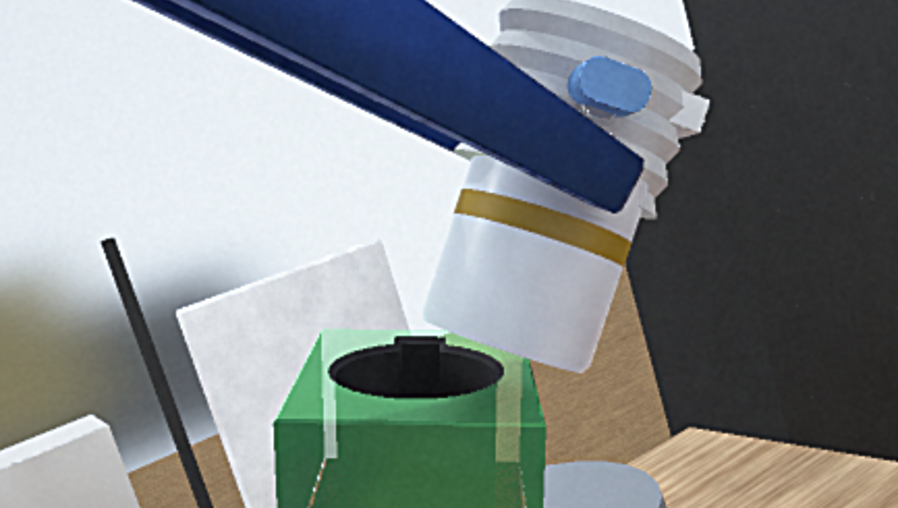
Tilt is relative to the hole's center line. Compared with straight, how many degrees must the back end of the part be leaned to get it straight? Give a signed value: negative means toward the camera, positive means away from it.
-13°
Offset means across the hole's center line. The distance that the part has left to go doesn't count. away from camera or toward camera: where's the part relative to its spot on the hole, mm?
toward camera, 9.2 mm
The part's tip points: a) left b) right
a
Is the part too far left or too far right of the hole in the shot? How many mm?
Right, 12.1 mm
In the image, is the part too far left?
No
